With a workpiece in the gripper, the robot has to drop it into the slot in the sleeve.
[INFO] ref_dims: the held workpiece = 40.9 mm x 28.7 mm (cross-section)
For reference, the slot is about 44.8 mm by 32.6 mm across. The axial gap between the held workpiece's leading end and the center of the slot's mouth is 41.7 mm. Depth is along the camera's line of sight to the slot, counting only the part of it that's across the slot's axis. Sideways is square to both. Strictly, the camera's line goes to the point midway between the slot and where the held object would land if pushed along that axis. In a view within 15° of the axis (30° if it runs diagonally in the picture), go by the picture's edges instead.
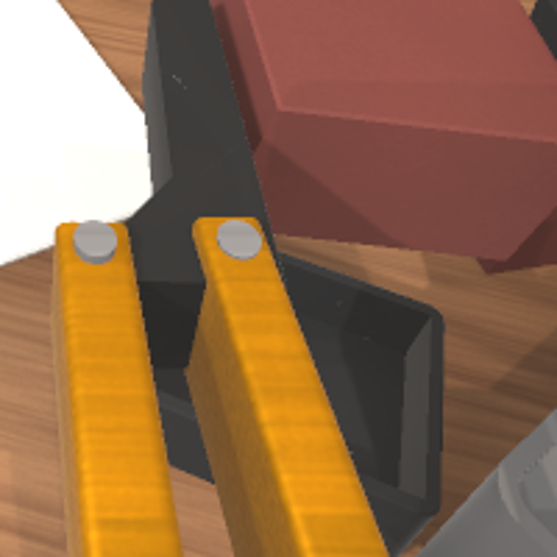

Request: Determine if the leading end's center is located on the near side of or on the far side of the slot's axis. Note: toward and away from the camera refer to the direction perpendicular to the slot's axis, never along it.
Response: far side
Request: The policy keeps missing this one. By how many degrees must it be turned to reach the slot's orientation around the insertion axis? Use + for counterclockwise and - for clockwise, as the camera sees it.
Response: -21°
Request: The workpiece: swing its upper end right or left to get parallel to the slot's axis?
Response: left
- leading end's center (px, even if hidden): (329, 159)
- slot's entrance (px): (285, 346)
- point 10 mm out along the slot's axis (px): (301, 315)
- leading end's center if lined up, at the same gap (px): (361, 198)
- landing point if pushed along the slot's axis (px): (260, 309)
